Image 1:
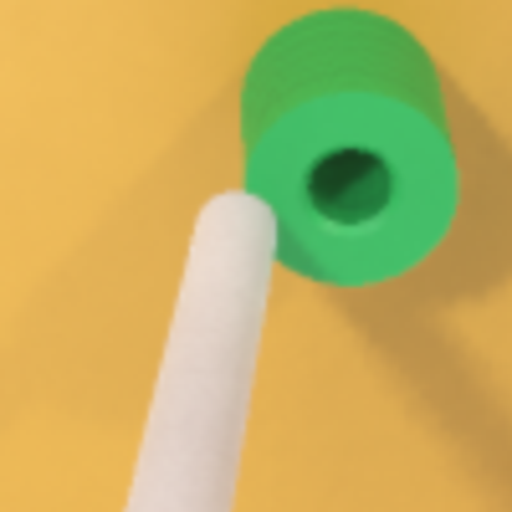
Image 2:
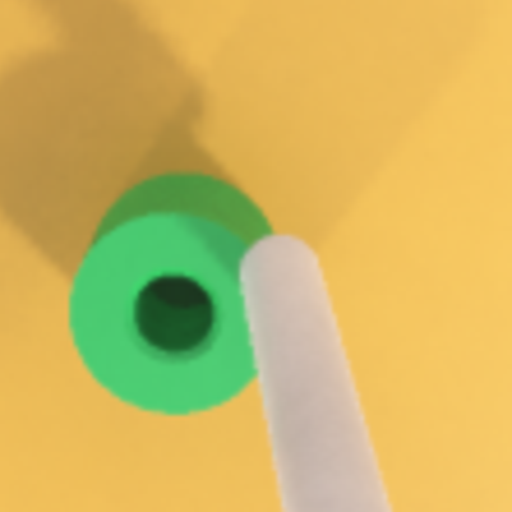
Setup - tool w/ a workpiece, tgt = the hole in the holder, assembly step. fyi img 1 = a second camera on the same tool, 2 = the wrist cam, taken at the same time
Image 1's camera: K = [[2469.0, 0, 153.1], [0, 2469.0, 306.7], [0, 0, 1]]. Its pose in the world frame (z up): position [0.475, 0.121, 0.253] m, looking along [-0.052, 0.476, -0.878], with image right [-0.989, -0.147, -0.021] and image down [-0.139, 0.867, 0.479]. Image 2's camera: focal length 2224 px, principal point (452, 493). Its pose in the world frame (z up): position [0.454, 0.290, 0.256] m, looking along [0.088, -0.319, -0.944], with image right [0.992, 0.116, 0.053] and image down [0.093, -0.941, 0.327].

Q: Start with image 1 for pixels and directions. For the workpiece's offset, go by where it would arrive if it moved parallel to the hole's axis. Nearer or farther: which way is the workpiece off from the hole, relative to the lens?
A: Farther

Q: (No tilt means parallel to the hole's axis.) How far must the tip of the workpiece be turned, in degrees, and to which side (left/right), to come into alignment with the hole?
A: 5 degrees, left

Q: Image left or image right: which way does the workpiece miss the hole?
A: Image left

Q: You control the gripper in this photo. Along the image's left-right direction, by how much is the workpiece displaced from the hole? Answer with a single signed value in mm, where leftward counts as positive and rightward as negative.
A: +12.0 mm

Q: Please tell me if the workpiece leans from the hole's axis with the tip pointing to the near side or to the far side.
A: far side

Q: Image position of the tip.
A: (236, 229)

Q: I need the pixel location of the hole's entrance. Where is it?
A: (350, 191)

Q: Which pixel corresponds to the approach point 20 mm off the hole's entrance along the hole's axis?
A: (361, 282)

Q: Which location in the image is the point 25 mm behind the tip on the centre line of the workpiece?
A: (216, 329)

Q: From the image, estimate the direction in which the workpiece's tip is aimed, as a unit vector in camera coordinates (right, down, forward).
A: [0.11, -0.41, 0.91]

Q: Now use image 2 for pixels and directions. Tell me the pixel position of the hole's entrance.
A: (173, 315)

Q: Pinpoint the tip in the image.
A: (280, 273)

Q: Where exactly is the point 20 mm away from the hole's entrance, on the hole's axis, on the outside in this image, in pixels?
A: (160, 366)

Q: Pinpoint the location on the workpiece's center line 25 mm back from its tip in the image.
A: (298, 352)

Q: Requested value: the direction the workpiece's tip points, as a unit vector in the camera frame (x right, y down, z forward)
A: [-0.14, -0.39, 0.91]

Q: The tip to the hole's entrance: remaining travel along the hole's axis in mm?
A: 0.6 mm

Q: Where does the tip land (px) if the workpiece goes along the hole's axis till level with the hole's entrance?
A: (280, 272)

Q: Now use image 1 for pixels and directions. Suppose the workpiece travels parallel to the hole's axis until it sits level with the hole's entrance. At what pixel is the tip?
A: (236, 227)
